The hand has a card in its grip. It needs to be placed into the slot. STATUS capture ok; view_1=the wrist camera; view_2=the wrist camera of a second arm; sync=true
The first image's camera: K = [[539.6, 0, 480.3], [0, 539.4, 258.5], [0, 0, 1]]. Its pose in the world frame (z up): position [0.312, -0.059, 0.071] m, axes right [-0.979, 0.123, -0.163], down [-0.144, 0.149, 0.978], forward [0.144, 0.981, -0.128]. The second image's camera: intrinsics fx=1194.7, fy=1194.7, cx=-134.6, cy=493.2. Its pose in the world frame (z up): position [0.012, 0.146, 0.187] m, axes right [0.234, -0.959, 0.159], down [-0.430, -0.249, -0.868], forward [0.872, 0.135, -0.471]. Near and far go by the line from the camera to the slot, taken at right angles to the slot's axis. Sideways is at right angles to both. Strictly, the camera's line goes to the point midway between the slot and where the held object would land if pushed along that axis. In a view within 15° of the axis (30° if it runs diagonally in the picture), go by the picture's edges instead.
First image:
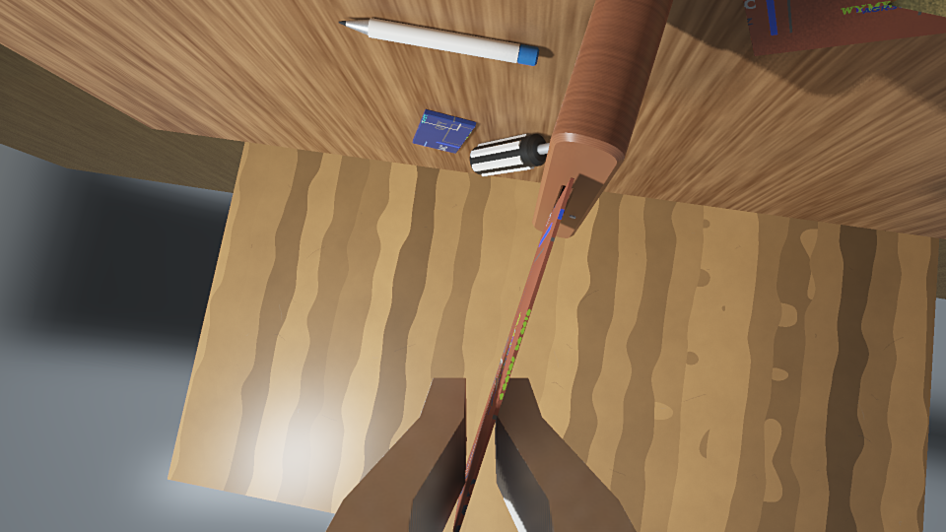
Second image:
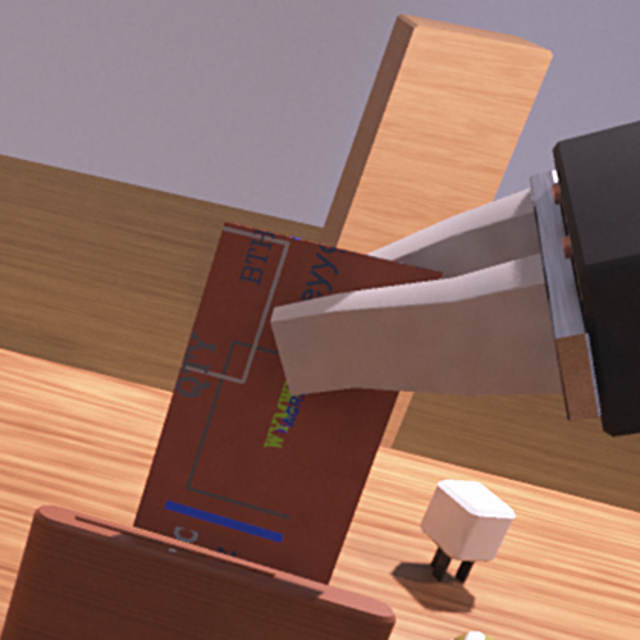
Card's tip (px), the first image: (557, 204)
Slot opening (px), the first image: (558, 211)
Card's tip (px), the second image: (228, 555)
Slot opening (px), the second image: (172, 546)
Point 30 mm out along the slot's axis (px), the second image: (205, 445)
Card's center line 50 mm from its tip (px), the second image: (286, 382)
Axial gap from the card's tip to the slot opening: 2 mm
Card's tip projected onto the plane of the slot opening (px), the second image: (226, 560)
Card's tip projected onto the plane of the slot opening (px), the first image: (559, 198)
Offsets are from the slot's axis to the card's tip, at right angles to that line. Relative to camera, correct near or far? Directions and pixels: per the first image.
Far
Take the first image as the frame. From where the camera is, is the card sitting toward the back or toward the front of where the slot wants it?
front
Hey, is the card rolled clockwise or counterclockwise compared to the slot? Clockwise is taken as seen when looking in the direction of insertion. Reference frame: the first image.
Clockwise
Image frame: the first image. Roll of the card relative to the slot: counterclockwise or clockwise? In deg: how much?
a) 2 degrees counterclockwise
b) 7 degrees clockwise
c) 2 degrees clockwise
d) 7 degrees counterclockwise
c
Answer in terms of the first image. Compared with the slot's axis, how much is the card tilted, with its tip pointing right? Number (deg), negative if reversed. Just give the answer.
0
